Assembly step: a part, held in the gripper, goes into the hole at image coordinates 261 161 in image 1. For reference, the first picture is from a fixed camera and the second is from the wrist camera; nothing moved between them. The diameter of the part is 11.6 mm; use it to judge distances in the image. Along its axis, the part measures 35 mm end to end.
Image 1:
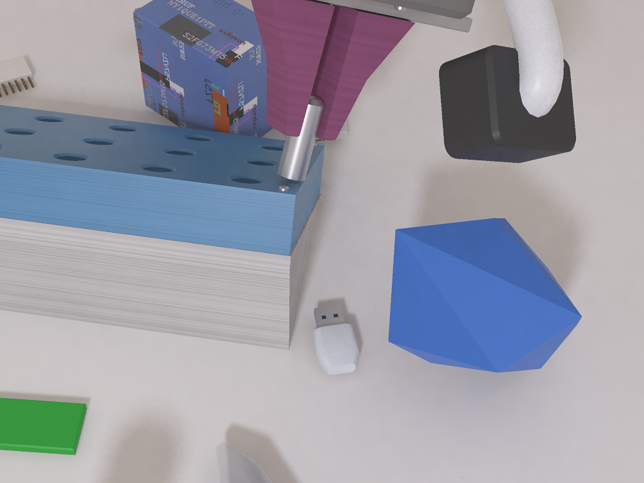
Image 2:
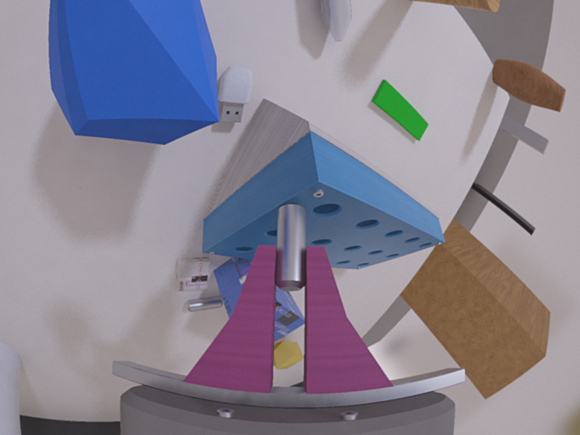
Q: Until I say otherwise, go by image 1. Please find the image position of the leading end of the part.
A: [290, 180]

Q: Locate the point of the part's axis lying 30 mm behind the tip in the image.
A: [308, 108]

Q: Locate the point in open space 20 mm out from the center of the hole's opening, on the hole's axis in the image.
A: [265, 116]

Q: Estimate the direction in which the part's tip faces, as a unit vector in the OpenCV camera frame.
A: [-0.25, 0.92, 0.30]

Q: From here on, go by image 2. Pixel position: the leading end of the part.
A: [292, 207]

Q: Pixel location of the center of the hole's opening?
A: [277, 234]

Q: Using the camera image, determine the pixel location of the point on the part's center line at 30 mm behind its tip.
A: [290, 276]

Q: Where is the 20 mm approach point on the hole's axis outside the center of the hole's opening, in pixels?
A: [280, 269]

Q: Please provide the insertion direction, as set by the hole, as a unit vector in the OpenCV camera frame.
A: [-0.08, -0.92, 0.39]

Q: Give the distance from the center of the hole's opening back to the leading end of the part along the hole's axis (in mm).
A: 0.7 mm

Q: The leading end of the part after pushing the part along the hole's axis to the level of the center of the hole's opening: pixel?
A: [291, 206]

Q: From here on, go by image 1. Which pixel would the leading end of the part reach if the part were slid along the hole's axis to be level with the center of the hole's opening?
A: [289, 181]

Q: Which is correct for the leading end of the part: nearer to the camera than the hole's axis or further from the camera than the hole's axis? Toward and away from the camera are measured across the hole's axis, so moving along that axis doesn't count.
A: nearer

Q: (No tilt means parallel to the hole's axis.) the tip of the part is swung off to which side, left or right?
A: left

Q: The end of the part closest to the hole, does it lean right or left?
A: It leans left.

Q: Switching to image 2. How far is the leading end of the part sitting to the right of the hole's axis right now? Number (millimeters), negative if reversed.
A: 7.9

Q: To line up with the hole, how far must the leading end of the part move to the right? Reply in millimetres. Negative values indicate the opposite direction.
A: -7.9
